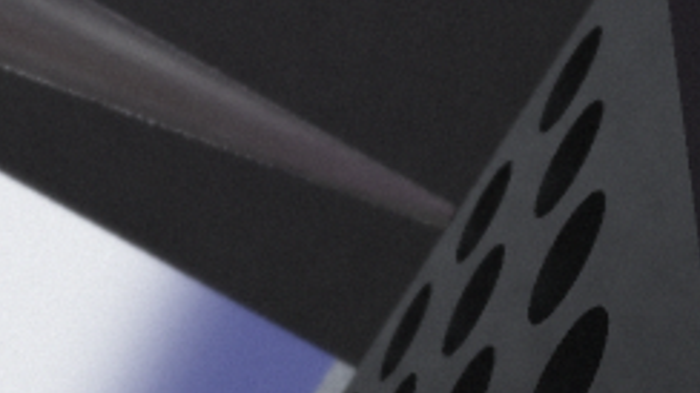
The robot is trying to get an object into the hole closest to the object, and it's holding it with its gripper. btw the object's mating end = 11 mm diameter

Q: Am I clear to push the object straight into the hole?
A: No. Tilt the object's back end 3° up in the image, pivoting on its leading end. Shift the object 1.6 mm up in the image and 3.7 mm toward the camera. Then slide it straight in.
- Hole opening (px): (566, 257)
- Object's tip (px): (448, 218)
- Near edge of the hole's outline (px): (584, 265)
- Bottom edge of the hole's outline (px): (531, 324)
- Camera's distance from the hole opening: 14.1 cm
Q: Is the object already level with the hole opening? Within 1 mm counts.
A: No
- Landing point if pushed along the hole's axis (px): (547, 269)
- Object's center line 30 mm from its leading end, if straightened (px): (135, 55)
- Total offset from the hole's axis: 4.0 mm
